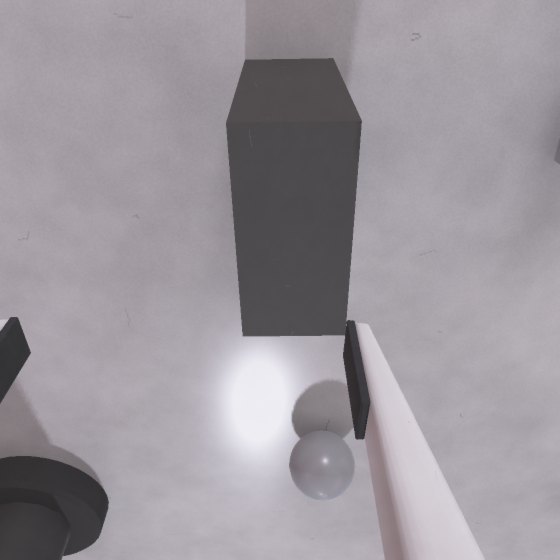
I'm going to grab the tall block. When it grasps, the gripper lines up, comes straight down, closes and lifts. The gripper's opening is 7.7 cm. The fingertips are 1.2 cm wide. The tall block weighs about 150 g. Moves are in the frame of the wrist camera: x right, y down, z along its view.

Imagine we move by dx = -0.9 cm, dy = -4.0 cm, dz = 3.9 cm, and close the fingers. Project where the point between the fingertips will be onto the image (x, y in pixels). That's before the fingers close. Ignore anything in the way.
(181, 196)

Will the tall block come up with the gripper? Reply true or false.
false

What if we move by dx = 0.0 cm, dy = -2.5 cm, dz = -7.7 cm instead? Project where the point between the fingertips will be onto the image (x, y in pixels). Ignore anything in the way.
(13, 146)

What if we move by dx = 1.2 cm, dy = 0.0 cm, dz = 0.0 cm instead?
(233, 336)

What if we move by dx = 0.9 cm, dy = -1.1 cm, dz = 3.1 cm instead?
(234, 290)

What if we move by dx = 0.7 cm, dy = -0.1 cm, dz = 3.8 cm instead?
(229, 319)

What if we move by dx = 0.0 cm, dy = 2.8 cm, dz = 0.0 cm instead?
(185, 450)

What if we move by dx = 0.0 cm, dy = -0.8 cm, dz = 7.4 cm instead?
(221, 293)

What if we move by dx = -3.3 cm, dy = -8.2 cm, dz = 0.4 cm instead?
(54, 4)
